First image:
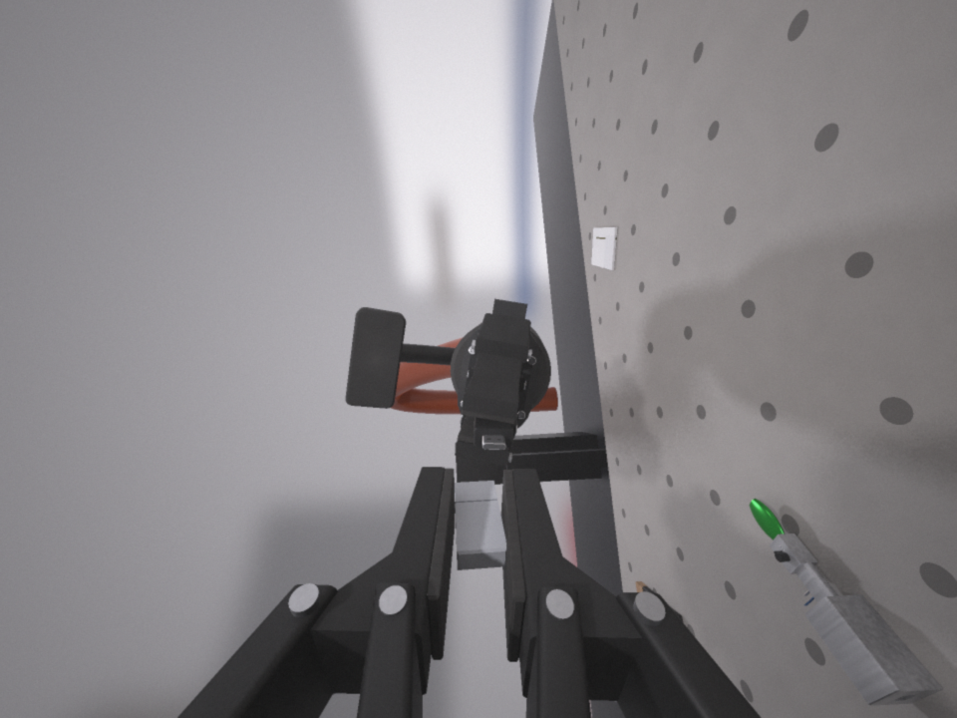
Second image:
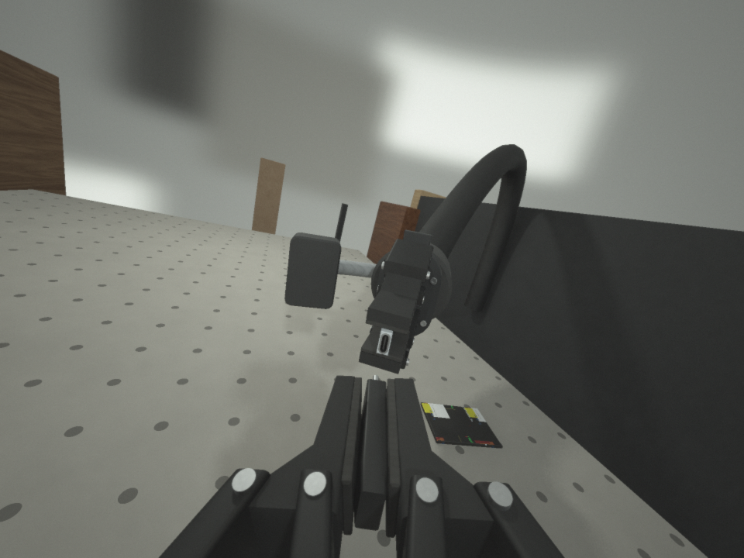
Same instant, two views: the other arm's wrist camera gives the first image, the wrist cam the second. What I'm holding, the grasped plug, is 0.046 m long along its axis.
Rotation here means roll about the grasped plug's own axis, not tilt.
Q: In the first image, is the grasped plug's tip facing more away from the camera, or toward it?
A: toward
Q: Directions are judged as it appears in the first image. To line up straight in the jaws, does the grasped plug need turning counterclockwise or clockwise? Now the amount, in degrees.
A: 7° clockwise
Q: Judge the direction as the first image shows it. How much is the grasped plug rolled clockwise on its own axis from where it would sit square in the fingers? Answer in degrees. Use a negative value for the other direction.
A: -7
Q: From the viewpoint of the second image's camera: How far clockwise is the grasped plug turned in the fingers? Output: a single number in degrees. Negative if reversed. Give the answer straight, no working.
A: 7
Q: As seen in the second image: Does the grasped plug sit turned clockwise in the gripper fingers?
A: yes
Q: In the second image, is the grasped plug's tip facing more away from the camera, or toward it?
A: away
